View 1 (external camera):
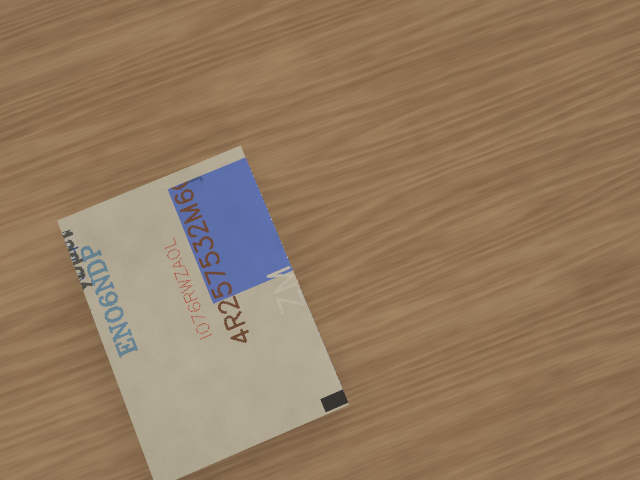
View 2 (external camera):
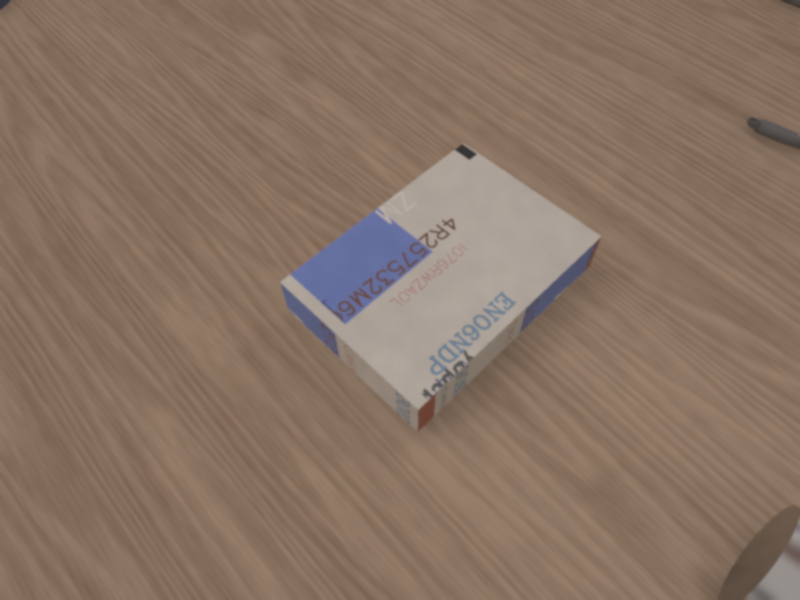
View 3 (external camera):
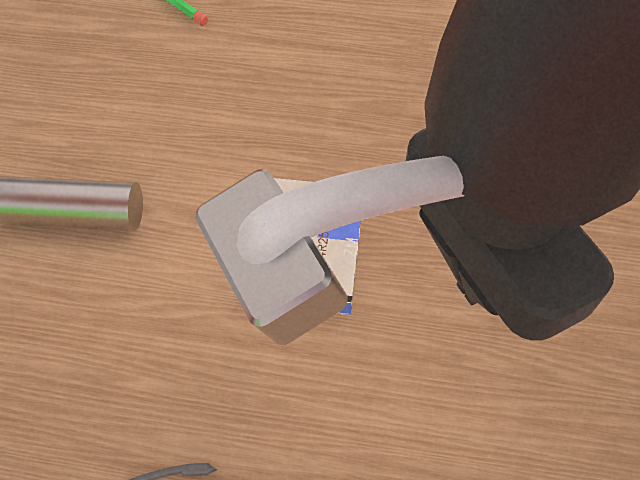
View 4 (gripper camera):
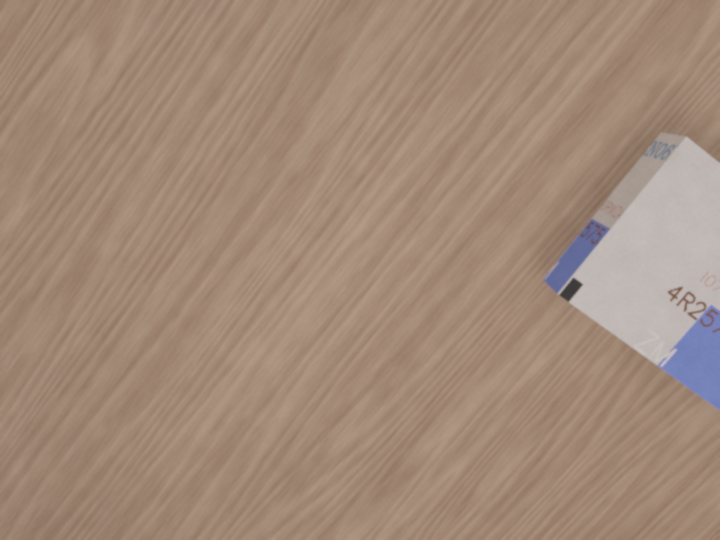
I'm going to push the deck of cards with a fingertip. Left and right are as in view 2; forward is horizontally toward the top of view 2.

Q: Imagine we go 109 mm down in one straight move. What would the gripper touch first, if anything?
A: Nothing
